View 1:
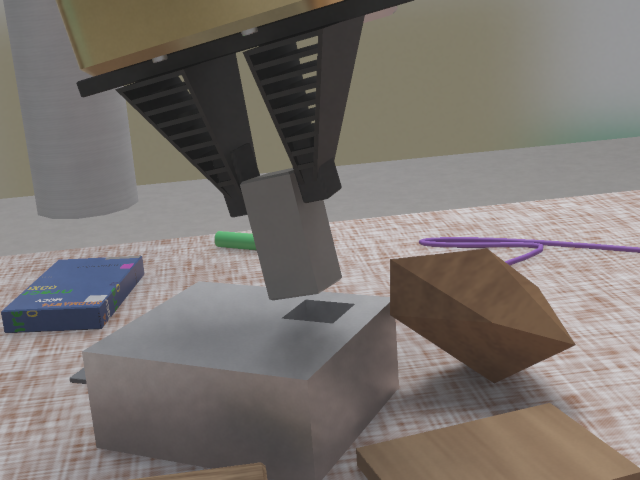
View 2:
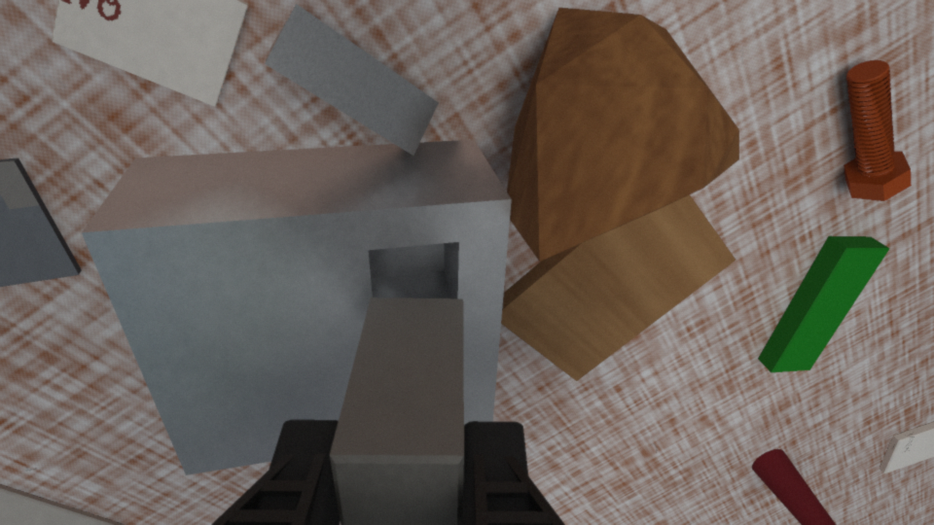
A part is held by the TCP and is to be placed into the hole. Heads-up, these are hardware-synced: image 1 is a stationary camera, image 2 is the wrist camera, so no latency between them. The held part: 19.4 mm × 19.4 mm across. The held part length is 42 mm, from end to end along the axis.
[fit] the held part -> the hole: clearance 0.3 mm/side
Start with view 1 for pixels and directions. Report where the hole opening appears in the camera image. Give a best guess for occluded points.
x=318, y=311
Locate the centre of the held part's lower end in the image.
x=306, y=290
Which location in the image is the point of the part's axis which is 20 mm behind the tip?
x=292, y=234
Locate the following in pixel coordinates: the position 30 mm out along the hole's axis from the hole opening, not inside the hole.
x=312, y=229
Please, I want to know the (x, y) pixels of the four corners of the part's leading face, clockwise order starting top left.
x=272, y=300, x=296, y=286, x=339, y=280, x=318, y=294
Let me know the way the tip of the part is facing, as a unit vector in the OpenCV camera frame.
[0.24, 0.96, 0.13]
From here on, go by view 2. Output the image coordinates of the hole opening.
x=415, y=282
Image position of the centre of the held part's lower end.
x=418, y=332
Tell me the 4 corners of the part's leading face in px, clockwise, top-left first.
x=375, y=298, x=459, y=299, x=458, y=364, x=380, y=363
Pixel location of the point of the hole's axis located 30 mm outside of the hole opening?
x=438, y=377
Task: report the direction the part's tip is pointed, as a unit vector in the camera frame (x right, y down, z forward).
[-0.01, -0.51, 0.86]
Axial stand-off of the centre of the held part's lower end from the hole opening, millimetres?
10 mm
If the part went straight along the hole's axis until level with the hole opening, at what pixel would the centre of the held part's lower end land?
x=412, y=305
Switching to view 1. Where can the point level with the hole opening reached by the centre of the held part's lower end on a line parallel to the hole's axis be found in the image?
x=308, y=317
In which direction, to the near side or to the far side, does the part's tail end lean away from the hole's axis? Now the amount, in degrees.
far side, 9°
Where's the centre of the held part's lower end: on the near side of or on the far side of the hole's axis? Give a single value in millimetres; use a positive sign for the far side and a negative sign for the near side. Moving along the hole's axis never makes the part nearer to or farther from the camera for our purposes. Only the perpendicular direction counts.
-5
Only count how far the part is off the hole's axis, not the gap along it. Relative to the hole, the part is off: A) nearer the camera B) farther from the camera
A
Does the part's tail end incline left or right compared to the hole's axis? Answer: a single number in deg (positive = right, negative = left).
-9
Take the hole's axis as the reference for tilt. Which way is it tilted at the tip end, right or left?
right
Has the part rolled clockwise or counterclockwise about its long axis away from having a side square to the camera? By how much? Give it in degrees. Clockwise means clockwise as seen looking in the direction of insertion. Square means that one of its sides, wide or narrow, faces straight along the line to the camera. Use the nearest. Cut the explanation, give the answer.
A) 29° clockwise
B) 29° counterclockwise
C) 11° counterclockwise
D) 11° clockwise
A
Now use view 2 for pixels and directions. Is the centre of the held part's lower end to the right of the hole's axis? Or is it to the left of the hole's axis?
left
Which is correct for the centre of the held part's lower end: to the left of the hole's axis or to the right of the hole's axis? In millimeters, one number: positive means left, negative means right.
2
